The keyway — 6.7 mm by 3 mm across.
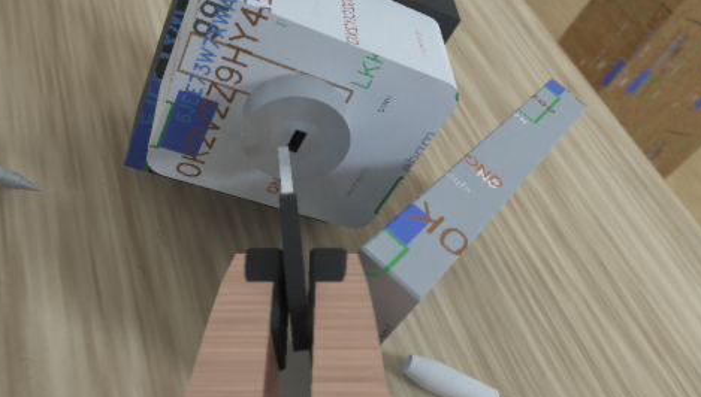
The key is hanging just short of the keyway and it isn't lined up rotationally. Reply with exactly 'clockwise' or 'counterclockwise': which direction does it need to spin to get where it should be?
clockwise

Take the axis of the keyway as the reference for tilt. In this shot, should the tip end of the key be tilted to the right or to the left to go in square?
It should be tilted to the right.

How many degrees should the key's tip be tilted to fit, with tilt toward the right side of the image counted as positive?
3°

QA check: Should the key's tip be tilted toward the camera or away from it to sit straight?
The tip should be tilted 2° toward the camera.

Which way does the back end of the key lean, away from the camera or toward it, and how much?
Toward the camera, 2 degrees.

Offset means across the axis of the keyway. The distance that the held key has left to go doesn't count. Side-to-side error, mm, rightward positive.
-2.9 mm

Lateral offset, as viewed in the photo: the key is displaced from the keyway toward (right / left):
Left
